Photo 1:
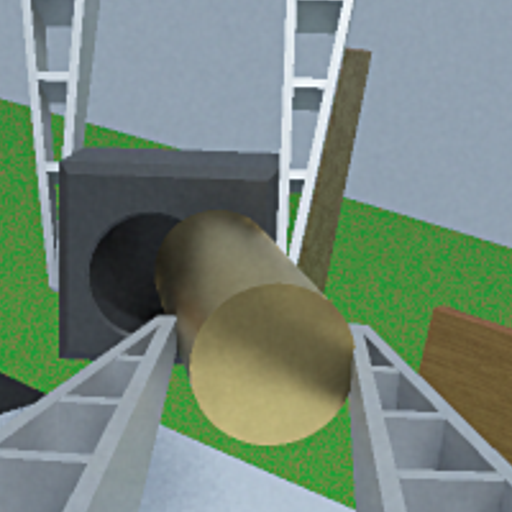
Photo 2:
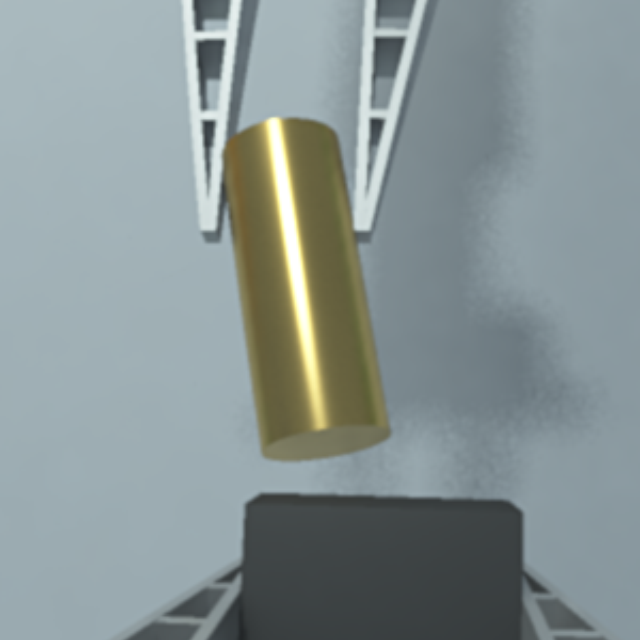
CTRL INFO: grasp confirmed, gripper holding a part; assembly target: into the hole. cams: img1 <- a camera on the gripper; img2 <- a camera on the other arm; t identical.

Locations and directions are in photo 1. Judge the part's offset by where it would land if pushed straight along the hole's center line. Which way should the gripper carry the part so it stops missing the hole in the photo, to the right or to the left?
It should carry it to the left.
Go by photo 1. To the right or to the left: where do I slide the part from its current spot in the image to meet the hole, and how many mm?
To the left, 13 mm
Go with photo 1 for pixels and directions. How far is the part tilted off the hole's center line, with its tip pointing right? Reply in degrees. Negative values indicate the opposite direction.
-11
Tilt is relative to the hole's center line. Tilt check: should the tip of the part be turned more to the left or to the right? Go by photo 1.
right
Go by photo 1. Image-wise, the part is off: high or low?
High
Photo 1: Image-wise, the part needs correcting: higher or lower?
Lower
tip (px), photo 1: (216, 271)
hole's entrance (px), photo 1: (150, 277)
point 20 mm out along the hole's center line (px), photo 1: (136, 302)
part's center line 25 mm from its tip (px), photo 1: (237, 305)
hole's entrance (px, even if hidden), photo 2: (402, 513)
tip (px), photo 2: (326, 444)
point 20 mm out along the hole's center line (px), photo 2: (405, 400)
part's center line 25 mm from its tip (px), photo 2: (304, 308)
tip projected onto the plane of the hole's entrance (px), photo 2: (323, 508)
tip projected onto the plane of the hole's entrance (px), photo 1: (220, 259)
